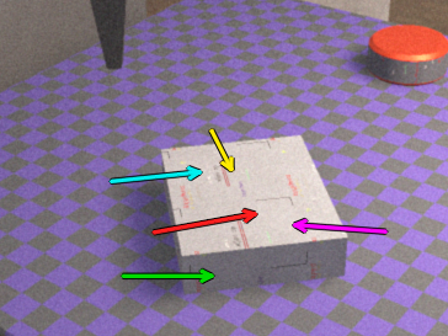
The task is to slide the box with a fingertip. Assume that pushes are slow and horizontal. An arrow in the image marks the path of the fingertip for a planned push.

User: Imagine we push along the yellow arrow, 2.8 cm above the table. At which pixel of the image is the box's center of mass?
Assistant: (247, 208)

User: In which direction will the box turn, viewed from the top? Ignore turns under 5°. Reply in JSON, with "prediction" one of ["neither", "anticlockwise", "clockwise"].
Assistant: {"prediction": "neither"}
